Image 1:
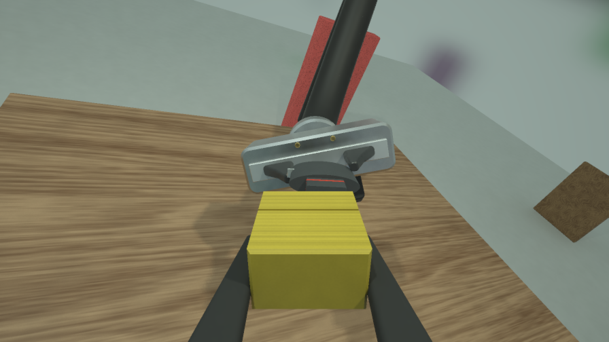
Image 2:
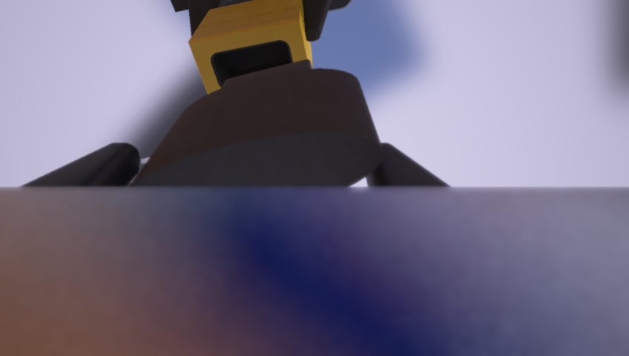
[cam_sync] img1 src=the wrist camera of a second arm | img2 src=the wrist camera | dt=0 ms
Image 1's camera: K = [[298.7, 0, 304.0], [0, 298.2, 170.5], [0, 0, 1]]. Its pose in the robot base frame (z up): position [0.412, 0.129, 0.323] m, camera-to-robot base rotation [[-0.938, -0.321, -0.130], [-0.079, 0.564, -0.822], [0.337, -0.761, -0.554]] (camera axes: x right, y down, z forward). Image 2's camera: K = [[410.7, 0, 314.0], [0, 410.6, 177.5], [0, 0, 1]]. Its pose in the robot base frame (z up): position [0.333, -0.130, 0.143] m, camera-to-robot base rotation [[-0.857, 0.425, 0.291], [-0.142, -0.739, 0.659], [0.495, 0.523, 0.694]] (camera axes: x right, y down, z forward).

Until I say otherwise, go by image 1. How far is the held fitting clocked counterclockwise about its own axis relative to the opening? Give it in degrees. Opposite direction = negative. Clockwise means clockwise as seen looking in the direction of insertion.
3
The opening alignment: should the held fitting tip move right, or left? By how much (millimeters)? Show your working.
Tip at (326, 193), opening at (307, 215)
Gap along the axis ≈ 41.8 mm
Pushed straight in, it lands at (331, 229)
Its miss has a component of 22.1 px right
Scale that way ≈ 1.93 px/mm
Offset = 22.1 / 1.93 = 11.5 mm
Answer: 11.5 mm left
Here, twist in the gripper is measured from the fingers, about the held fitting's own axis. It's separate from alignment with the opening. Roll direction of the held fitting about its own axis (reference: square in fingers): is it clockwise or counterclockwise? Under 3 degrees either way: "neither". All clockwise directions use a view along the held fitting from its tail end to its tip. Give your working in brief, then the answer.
Across its tip, its midline runs from (306, 192) to (345, 194)
Square in the fingers, that would run from (307, 197) to (345, 190)
So it's rolled about 14° counterclockwise
Answer: Counterclockwise
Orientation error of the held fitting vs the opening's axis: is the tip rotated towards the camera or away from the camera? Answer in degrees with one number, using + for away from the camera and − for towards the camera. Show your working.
Tip at (326, 193)
50 mm back along its center line: (322, 172)
If it were straight, that would be at (321, 166)
The difference has a component of 6.5 px away from the camera
At about 1.14 px/mm, that's 6.5 / 1.14 = 5.7 mm
Its tail end leans asin(5.7 / 50) = 7° that way, so its tip points towards the camera
Answer: -7
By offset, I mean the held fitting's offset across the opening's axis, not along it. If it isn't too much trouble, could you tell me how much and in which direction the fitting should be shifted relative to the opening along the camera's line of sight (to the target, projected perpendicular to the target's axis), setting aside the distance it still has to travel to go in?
9.5 mm toward the camera
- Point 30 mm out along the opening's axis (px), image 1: (307, 190)
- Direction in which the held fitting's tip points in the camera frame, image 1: [-0.01, 0.27, -0.96]
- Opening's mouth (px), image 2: (253, 65)
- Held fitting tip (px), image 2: (271, 84)
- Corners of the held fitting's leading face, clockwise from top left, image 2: (227, 79), (307, 58), (315, 90), (237, 109)
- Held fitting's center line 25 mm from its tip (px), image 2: (264, 115)
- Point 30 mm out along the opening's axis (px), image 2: (244, 99)
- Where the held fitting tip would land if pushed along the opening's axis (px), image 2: (278, 39)
